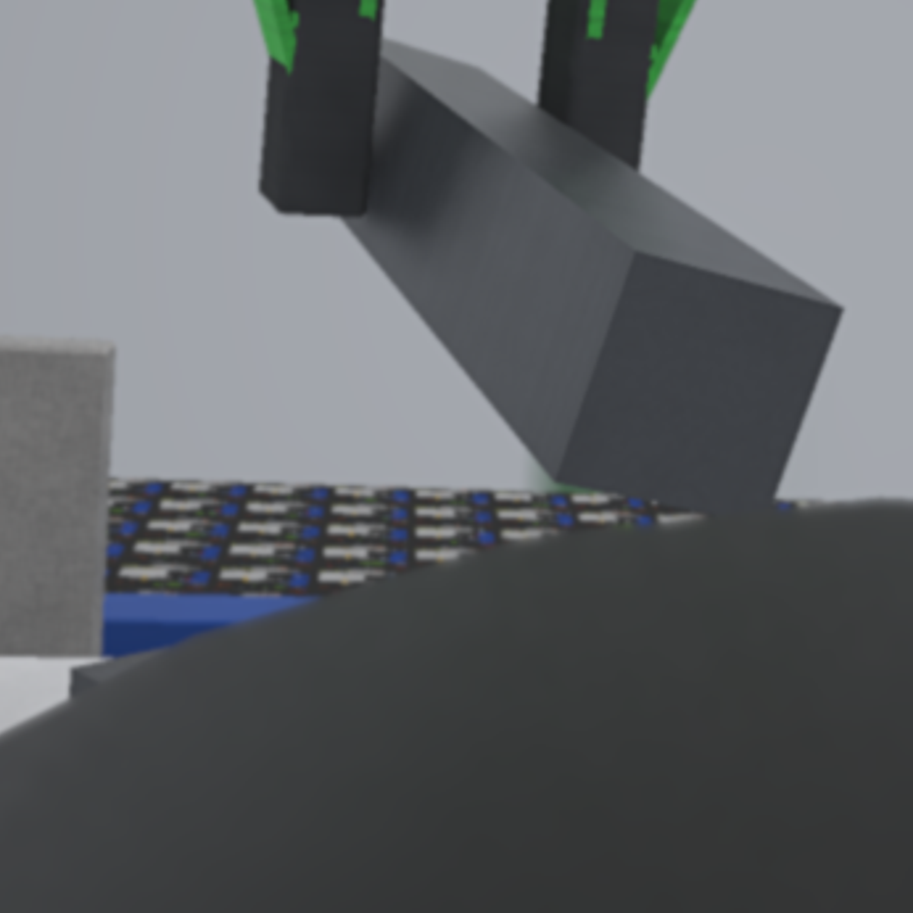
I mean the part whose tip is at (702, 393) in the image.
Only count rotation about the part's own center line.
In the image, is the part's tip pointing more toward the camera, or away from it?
Toward
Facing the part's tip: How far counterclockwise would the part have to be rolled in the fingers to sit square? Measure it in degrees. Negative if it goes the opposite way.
12
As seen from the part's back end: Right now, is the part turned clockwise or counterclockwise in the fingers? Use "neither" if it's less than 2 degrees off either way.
Counterclockwise
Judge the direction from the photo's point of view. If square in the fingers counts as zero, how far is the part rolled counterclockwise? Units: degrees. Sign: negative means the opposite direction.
-12
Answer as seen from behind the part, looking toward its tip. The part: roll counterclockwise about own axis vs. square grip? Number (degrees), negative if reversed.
12
